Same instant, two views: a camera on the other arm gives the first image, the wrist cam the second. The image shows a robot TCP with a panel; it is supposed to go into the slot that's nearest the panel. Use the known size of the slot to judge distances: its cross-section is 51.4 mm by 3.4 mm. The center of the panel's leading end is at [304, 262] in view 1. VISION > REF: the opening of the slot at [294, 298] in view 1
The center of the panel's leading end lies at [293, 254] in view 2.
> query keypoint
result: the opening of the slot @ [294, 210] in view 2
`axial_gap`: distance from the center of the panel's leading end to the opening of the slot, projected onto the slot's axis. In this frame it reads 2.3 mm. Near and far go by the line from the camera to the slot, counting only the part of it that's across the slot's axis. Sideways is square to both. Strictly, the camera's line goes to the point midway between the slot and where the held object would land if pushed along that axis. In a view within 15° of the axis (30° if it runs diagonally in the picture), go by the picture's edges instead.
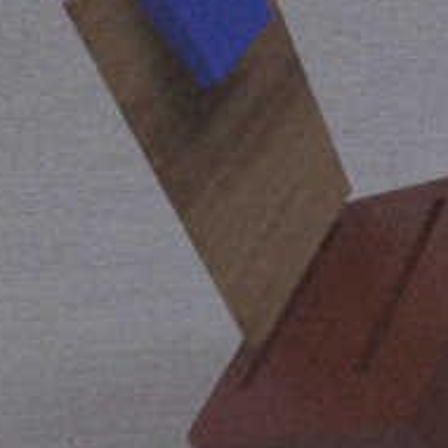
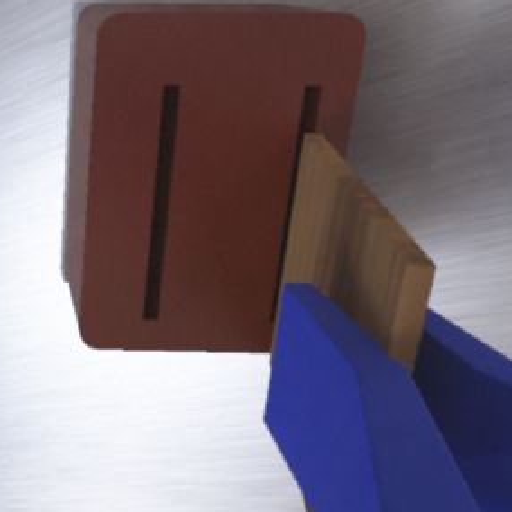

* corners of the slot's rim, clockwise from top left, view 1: [332, 222], [344, 220], [249, 388], [236, 389]
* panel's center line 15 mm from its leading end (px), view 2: [304, 280]
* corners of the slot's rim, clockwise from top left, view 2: [305, 85], [322, 85], [285, 322], [269, 322]
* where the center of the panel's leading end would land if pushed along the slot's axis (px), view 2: [289, 250]

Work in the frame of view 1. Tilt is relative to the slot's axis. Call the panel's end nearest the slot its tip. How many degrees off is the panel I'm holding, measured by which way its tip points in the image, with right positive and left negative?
-8°

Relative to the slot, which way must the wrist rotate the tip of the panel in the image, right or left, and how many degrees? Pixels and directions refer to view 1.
Right, 8 degrees
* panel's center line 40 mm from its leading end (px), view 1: [230, 103]
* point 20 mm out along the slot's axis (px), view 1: [242, 226]

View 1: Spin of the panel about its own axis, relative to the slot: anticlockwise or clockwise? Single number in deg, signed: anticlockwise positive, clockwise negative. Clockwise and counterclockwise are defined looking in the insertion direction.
0
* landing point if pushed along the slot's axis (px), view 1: [309, 270]
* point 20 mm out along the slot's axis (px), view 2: [333, 242]

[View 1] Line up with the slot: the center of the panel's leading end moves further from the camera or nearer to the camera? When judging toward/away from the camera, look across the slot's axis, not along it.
nearer

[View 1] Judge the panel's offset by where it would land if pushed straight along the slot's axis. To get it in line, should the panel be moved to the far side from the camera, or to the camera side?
To the camera side, 7 mm.

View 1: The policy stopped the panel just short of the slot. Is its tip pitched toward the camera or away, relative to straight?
Its tip is pitched away from the camera.

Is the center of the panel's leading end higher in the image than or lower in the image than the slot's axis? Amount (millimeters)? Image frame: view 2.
lower, 9 mm

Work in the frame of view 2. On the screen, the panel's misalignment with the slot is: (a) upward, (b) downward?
(b) downward
